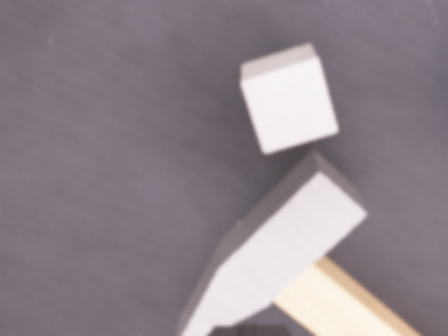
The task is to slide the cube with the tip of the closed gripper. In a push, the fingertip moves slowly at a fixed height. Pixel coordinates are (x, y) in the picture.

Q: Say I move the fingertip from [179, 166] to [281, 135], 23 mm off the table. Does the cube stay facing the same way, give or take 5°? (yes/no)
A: no

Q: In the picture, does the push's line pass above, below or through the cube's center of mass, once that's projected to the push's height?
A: Below it

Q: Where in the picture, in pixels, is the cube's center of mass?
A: [287, 96]

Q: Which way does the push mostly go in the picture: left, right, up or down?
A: right
